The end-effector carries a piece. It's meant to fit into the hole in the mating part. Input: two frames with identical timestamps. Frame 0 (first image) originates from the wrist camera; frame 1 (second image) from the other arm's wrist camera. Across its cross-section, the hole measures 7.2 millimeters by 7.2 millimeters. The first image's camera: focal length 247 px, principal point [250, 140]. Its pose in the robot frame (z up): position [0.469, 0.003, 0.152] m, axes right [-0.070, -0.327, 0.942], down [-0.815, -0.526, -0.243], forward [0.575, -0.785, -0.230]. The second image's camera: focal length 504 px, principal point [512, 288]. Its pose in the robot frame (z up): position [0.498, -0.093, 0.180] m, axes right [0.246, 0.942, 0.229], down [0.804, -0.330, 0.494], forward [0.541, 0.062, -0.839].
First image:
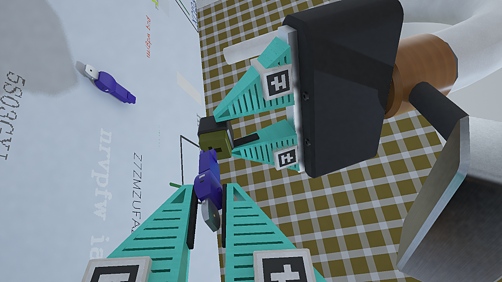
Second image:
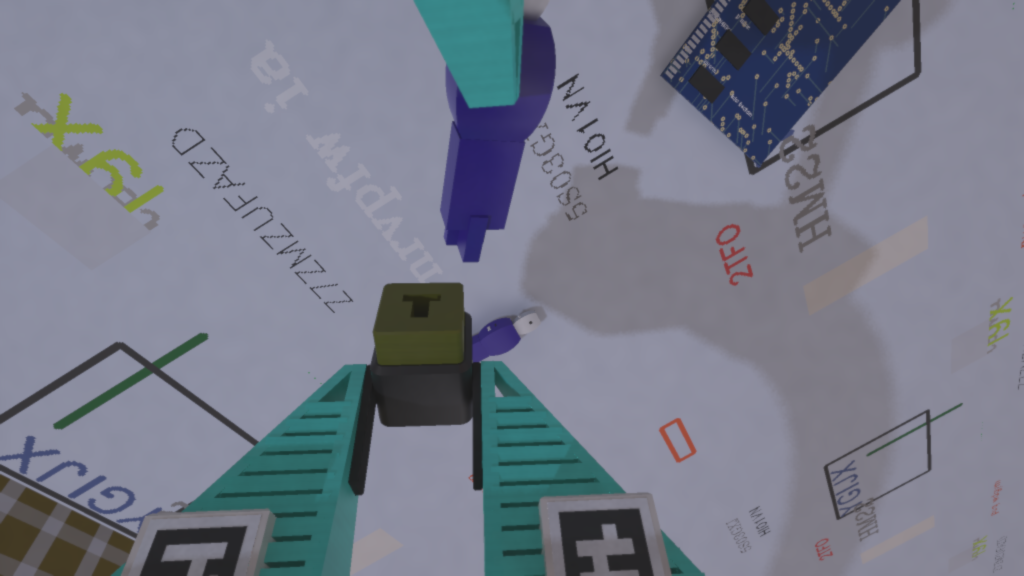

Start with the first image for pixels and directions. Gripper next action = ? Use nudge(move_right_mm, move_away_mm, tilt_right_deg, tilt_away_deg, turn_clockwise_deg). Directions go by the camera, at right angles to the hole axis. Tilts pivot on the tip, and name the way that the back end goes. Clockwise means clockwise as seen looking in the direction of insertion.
nudge(3.2, 8.2, -4, 12, 14)

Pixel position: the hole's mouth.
[215, 150]

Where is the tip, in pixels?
[209, 153]

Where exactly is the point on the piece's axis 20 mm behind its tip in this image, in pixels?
[209, 175]

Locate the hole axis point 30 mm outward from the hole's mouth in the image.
[212, 191]

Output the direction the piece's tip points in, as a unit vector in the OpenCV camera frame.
[-0.16, -0.46, 0.87]

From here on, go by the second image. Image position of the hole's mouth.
[420, 305]

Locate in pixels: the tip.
[466, 250]

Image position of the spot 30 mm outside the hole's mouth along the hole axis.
[405, 149]

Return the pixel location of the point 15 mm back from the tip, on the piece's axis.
[480, 176]

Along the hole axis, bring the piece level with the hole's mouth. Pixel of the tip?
[467, 303]

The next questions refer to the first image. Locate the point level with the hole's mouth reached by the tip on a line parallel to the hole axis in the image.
[210, 139]
